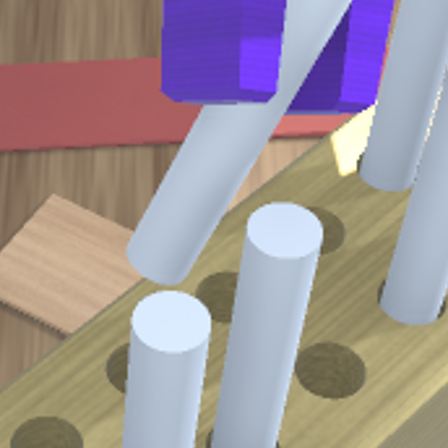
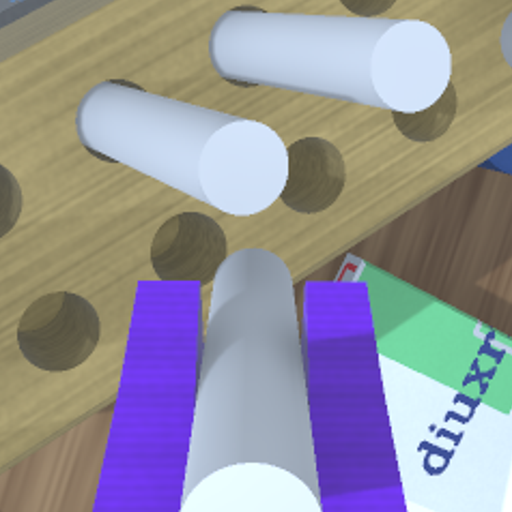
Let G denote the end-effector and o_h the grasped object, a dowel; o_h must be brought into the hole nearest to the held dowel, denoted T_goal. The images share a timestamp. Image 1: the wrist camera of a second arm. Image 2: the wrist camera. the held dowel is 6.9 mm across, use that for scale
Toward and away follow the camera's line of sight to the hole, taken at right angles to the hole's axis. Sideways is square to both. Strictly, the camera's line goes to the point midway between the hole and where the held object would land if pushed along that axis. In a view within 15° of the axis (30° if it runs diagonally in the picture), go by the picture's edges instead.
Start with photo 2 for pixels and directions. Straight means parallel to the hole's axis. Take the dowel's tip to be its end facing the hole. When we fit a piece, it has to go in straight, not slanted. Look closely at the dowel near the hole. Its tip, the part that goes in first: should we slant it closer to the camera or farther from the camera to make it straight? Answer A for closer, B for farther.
A

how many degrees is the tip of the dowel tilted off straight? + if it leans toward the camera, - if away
-18.2°

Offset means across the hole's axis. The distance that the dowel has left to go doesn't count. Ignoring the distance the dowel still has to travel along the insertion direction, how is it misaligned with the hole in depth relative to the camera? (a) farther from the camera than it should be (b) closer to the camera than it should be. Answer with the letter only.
b

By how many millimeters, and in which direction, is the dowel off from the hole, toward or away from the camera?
1 mm toward the camera

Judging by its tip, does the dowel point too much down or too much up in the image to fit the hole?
up

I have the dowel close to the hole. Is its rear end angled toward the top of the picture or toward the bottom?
Bottom

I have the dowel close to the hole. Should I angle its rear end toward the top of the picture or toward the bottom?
Top
